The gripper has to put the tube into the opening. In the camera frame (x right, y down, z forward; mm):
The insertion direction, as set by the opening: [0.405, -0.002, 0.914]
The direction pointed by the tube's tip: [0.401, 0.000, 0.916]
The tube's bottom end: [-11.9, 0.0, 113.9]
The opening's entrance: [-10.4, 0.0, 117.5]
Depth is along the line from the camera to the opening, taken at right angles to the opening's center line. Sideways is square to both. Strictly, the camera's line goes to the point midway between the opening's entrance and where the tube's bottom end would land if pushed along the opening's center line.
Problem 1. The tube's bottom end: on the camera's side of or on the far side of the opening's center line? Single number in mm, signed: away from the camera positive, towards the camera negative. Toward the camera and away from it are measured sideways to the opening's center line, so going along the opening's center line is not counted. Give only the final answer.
-0.1
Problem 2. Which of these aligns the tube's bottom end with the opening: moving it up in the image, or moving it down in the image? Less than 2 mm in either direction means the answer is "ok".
ok
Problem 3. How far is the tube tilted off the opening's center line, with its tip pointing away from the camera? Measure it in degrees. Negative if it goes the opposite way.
0
